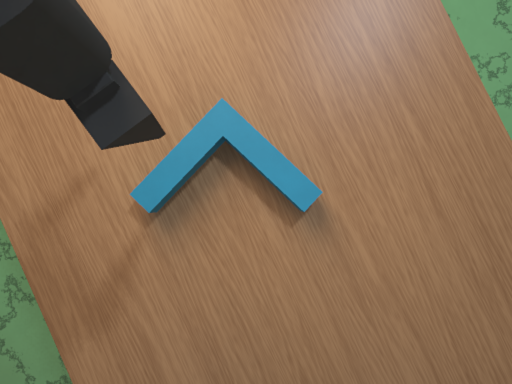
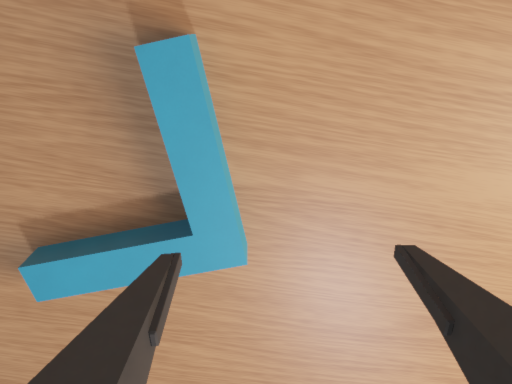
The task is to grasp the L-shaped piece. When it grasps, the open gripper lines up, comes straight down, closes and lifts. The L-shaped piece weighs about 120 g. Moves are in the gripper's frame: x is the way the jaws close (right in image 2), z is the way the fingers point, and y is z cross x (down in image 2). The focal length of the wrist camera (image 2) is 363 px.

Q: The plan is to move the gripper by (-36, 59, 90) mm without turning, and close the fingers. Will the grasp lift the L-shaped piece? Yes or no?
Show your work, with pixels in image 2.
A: Open fingertips: (159, 257) and (271, 253)
Their height above the table: 8 mm
Way in: a finger hits the L-shaped piece at (150, 268).
Answer: No
